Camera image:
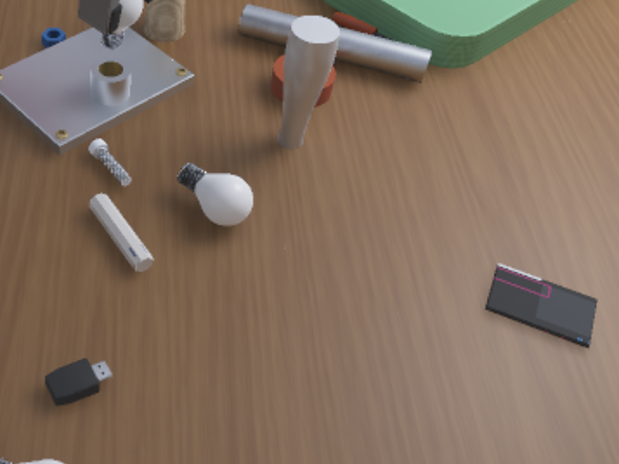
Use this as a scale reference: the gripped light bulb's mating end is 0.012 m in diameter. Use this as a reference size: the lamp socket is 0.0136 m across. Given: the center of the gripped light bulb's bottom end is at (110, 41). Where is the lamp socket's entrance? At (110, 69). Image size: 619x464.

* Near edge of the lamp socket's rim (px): (110, 77)
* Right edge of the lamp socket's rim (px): (123, 69)
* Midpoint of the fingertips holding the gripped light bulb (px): (117, 5)
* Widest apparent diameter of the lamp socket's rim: 25 px
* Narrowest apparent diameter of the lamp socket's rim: 16 px
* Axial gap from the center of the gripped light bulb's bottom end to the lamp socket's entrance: 18.2 mm
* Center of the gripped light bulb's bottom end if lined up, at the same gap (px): (111, 42)
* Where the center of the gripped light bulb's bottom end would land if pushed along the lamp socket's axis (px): (109, 68)

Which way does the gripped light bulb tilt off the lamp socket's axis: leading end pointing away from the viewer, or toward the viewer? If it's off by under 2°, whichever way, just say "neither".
Away

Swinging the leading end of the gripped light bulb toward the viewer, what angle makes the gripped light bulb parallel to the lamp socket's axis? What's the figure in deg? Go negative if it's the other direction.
8
